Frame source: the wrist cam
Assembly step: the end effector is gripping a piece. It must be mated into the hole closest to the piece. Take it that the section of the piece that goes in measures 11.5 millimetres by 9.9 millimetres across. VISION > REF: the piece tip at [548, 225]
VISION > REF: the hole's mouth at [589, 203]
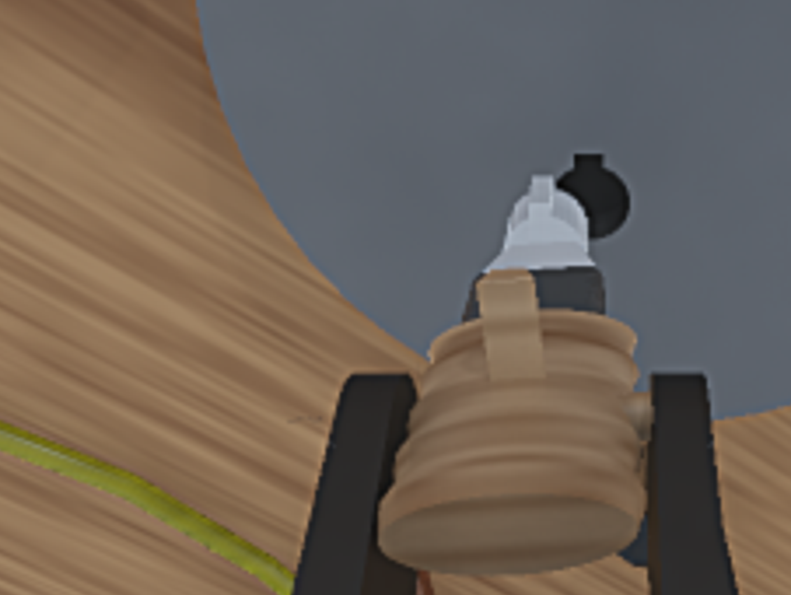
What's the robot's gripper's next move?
Tilt the piece's tail end 7.6° farther from the camera, pivoting on its tip. Twist it 4.0° clockwise, as seen from its tail end. Shift the piece 5.3 mm right and 2.0 mm farther from the camera. Then push it straight in.
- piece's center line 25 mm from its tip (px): [538, 301]
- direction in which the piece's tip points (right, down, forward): [0.00, -0.50, 0.87]
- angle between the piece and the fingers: 23.1°
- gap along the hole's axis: 11.7 mm
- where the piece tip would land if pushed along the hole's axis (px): [552, 187]
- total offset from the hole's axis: 5.7 mm
